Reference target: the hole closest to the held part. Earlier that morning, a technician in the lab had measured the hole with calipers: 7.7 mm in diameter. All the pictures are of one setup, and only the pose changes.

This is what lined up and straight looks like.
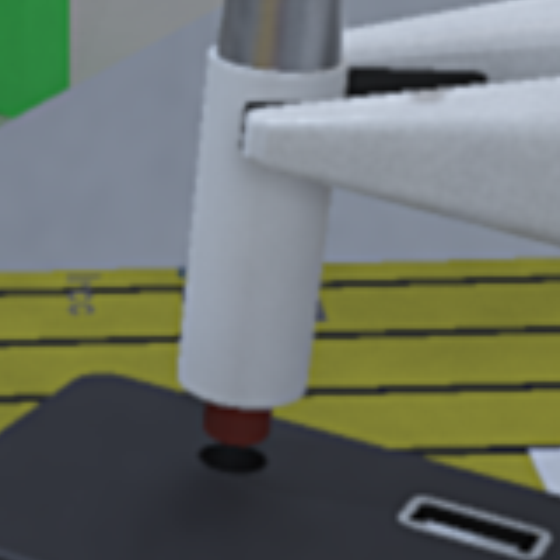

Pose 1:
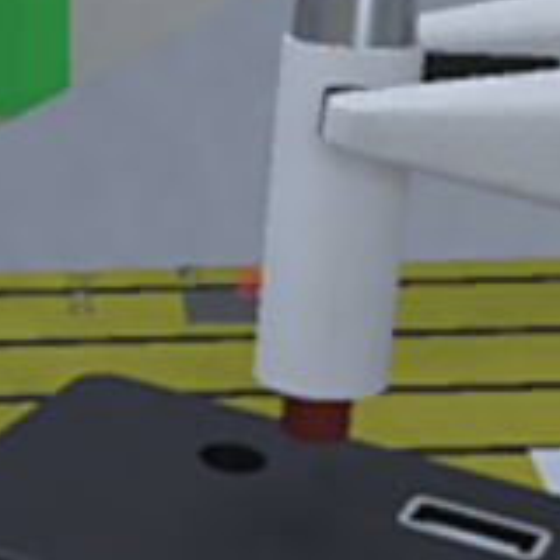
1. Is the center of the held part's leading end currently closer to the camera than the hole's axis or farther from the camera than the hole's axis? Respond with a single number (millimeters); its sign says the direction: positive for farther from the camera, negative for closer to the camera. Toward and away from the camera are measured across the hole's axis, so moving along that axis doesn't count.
-2.5
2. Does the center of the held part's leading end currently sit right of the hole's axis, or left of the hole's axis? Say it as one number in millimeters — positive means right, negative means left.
8.4
